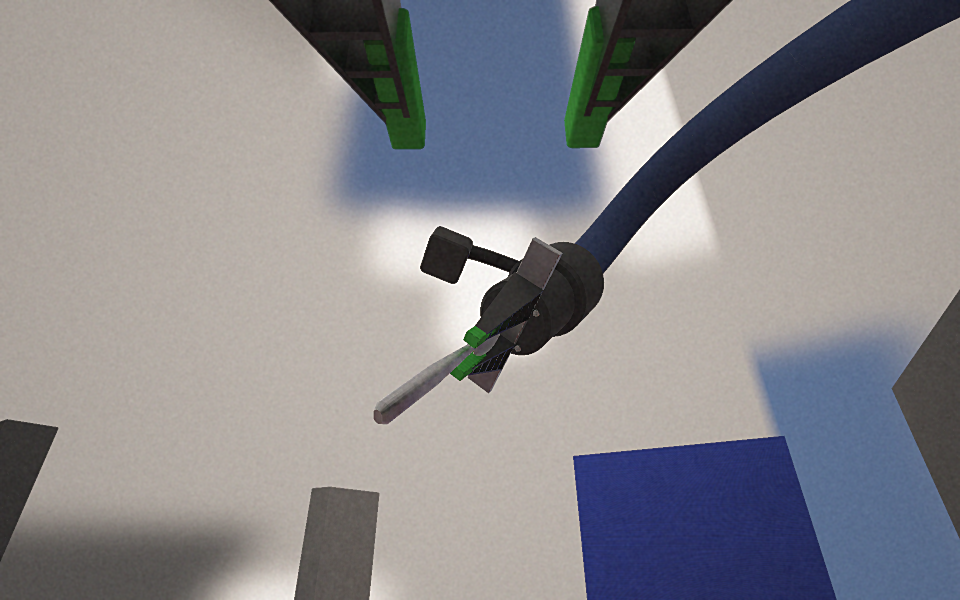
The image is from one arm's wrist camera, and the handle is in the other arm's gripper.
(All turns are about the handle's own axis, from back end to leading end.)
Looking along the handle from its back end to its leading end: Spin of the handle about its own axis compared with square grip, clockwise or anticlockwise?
Clockwise
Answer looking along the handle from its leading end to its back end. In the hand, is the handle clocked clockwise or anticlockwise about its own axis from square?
Anticlockwise
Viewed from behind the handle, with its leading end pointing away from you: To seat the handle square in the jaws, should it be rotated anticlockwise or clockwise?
Anticlockwise
